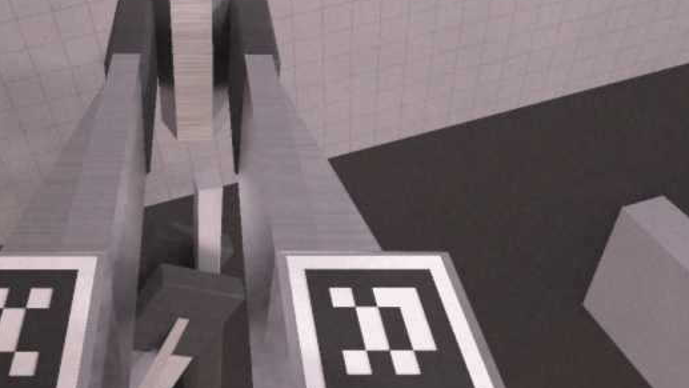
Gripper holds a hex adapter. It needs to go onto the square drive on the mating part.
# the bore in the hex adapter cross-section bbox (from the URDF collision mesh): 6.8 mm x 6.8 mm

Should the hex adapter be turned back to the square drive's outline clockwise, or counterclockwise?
counterclockwise

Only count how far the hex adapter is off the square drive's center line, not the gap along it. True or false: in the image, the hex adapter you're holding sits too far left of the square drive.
True

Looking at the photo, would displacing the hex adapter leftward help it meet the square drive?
No

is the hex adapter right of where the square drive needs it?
no

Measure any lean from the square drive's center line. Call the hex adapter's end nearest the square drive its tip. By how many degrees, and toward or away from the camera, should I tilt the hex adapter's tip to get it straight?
2 degrees, toward the camera.

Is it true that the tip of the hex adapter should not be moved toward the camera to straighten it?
No

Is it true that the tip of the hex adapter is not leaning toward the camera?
Yes
